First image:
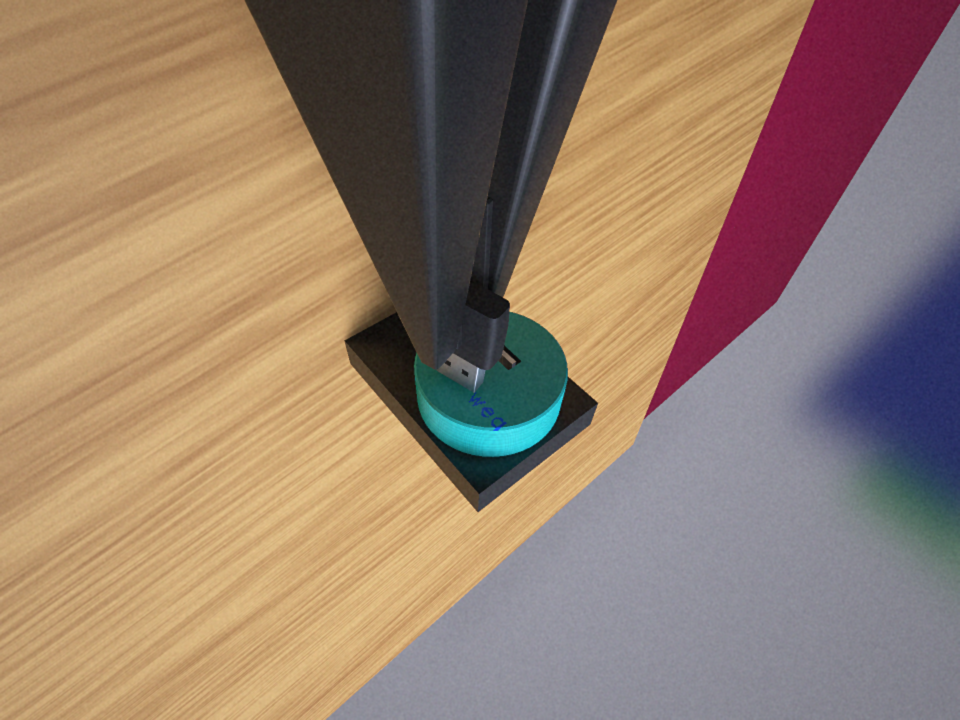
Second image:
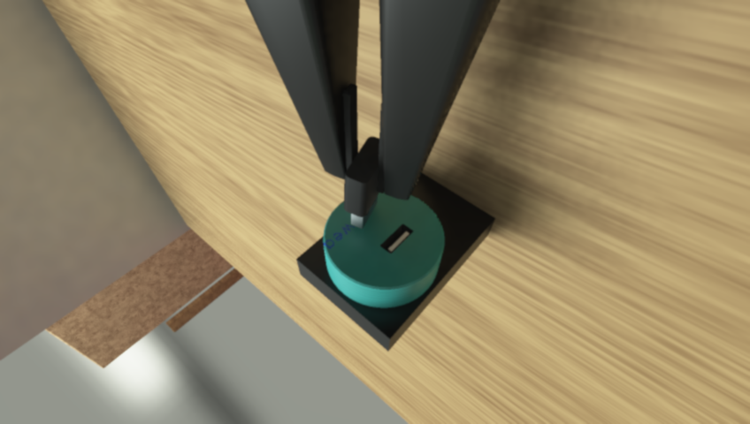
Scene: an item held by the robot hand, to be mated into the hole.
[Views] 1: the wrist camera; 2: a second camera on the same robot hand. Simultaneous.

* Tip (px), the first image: [459, 376]
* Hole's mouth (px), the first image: [500, 351]
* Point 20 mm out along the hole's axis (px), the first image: [505, 299]
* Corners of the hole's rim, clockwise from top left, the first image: [478, 342], [492, 334], [522, 361], [508, 370]
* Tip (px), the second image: [364, 213]
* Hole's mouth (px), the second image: [397, 238]
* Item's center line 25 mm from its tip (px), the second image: [367, 167]
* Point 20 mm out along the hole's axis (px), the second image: [401, 200]
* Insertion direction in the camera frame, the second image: [-0.02, 0.61, 0.79]
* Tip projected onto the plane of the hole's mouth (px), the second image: [364, 216]
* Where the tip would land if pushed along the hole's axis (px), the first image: [459, 379]
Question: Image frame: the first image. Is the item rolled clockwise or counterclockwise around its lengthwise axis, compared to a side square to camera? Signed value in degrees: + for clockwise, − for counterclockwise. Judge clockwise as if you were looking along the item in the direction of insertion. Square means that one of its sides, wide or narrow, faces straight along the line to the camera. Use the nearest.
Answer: 28.6
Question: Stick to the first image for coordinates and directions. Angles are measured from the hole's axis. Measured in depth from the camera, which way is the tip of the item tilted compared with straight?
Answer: Toward the camera
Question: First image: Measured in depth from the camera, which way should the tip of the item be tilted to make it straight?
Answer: Away from the camera
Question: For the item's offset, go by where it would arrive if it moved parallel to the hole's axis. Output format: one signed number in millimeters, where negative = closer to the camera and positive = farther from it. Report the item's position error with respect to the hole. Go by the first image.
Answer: -10.1
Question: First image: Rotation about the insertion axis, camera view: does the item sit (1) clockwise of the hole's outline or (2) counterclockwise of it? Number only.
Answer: 2
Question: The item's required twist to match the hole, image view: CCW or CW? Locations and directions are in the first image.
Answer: CW
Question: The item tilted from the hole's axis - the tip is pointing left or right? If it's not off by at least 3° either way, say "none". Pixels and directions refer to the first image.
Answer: Left
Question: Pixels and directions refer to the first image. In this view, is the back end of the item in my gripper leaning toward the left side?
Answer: No
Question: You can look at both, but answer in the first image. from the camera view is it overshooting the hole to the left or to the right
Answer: to the left
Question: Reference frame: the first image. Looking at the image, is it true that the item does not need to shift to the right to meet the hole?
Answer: No
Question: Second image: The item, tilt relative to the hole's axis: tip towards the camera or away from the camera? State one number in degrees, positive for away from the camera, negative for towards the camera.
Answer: 4.2
